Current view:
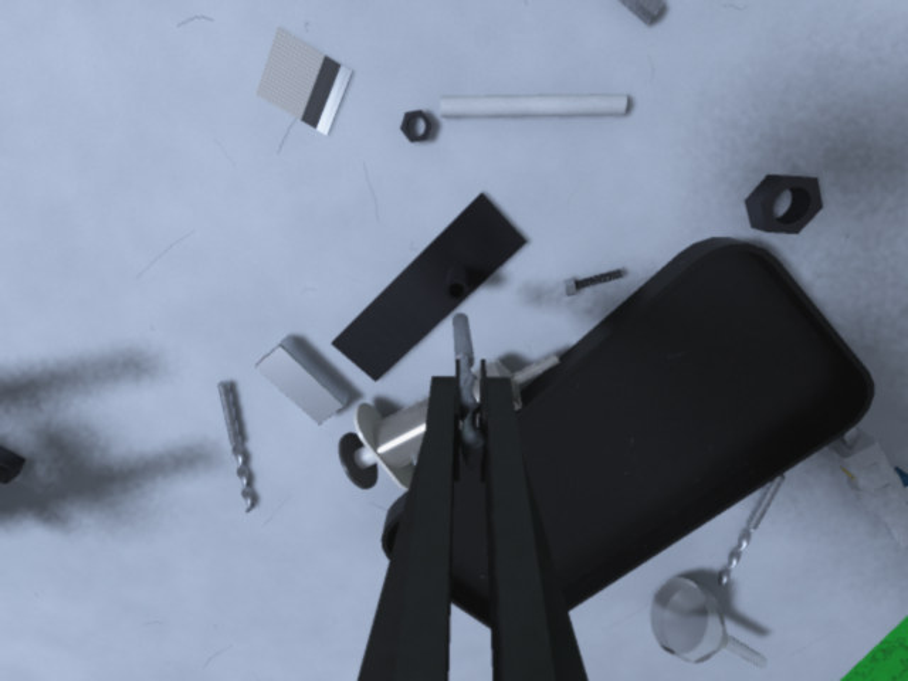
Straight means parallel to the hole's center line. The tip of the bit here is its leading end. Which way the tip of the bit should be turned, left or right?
It should be turned to the right.
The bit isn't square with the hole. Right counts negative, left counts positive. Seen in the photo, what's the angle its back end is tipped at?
-3°
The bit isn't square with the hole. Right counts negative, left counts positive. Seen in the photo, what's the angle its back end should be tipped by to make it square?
3°
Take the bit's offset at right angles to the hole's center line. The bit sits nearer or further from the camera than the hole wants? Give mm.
Further, 4.6 mm.
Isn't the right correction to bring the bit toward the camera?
Yes
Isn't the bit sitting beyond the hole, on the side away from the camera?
Yes
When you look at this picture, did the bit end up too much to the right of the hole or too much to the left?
right
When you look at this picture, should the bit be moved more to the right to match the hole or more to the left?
left
